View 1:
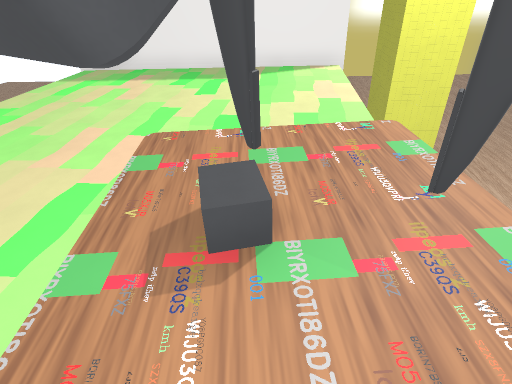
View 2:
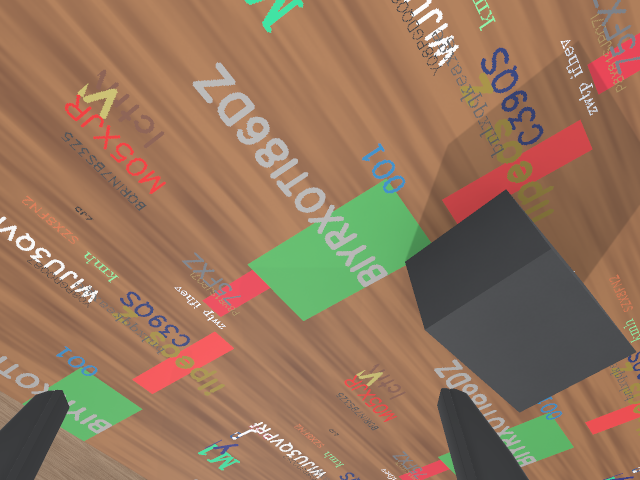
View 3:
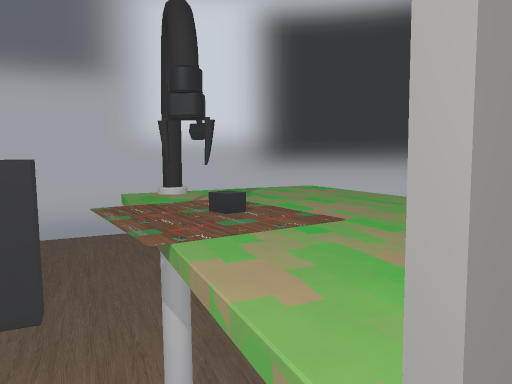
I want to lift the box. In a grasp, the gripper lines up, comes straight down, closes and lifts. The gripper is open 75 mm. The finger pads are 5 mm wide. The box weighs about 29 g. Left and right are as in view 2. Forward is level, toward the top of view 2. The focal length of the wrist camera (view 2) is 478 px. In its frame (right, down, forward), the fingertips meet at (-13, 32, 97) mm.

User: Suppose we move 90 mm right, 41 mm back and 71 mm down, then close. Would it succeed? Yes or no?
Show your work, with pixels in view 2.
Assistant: Open fingertips: (420, 309) and (617, 309)
Their height above the table: 23 mm
Way in: clear.
The fingers overlap it by 16 mm from their tips.
Width at the pads: 65 mm
Once gripped, the pads press on it about 30° from head-on.
Weight: about 29 g
Center of mass: (512, 303), 1 mm horizontally from the middle of where it's gripped
The pads can hold that.
Answer: Yes
